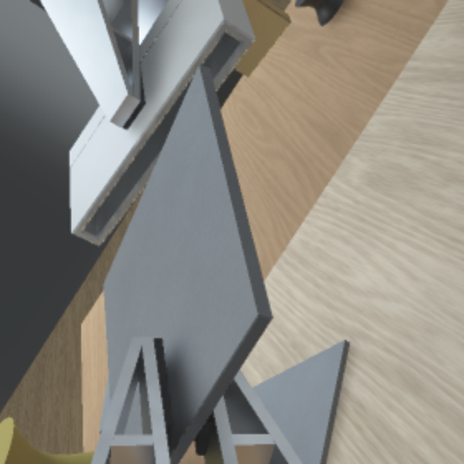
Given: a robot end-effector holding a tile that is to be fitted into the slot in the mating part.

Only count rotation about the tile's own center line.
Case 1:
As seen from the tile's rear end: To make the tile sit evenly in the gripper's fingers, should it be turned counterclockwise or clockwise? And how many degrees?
Counterclockwise, 17 degrees
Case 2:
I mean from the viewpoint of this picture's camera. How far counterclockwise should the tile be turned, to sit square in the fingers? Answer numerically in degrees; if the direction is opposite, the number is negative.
17
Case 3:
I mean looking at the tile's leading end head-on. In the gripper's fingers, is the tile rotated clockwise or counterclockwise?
Counterclockwise
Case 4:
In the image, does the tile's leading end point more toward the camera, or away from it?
Away
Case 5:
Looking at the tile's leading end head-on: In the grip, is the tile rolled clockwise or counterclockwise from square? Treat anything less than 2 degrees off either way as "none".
Counterclockwise
